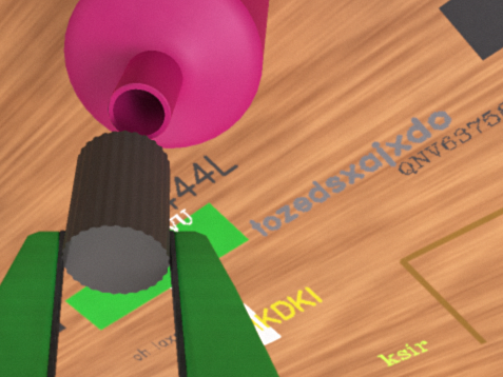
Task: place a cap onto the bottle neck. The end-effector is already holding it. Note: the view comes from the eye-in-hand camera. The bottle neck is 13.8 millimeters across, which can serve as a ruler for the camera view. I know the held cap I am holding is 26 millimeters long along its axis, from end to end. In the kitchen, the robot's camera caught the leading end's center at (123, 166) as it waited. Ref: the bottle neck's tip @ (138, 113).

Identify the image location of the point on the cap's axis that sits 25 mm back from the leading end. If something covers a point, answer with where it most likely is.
(115, 256)
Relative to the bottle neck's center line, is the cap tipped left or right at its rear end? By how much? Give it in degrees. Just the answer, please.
right, 12°
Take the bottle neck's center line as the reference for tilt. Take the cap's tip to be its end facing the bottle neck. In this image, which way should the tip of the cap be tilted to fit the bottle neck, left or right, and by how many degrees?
Right, 12 degrees
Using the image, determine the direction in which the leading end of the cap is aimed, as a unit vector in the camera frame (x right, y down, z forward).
[0.06, -0.68, 0.73]
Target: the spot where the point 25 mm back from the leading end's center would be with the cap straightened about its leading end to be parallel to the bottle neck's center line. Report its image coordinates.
(93, 239)
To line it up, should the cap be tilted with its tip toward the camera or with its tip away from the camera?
Tilt it 6° with its tip away from the camera.
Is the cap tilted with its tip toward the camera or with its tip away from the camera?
It's tilted 6° with its tip toward the camera.
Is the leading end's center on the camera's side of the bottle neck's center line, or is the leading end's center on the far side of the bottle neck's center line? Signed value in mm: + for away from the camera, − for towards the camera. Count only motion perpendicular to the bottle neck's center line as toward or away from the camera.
11.4
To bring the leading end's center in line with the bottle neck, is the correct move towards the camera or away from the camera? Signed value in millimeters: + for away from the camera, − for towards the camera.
-11.4
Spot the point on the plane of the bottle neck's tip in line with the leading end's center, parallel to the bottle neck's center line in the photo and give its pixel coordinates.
(127, 156)
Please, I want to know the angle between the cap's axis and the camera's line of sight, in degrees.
43°
